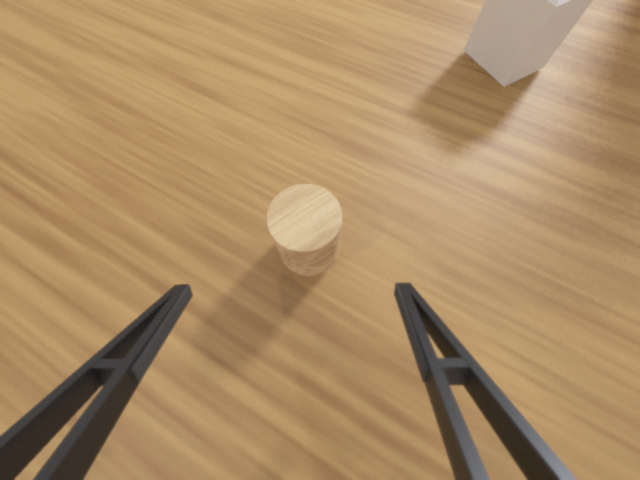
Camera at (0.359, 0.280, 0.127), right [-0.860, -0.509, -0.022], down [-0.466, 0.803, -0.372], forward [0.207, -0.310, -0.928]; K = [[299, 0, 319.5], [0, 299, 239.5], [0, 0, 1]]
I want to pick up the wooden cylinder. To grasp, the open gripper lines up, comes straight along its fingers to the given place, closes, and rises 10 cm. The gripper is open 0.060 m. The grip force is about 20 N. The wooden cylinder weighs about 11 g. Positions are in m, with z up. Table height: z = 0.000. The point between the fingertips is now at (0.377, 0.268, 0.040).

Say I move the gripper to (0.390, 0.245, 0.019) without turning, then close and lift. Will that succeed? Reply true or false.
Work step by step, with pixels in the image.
Open fingertips: (227, 233) and (380, 231)
Their height above the table: 0.019 m
Way in: clear.
The fingers overlap it by 0.017 m from their tips.
Width at the pads: 0.026 m
Once gripped, the pads press on it head-on.
Weight: about 11 g
Center of mass: (307, 233)
The pads can hold that.
Answer: true

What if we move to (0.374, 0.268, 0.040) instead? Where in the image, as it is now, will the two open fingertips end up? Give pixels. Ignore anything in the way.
(200, 295) and (404, 294)

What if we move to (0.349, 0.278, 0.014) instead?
(268, 369) and (441, 369)

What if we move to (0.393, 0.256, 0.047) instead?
(168, 221) and (369, 219)

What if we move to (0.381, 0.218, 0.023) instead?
(282, 187) and (431, 185)

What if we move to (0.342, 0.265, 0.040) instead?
(297, 340) and (517, 340)

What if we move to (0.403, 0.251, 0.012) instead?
(199, 238) and (342, 237)

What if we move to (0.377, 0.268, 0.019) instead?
(215, 302) and (382, 301)

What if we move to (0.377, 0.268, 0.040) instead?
(192, 287) and (395, 286)
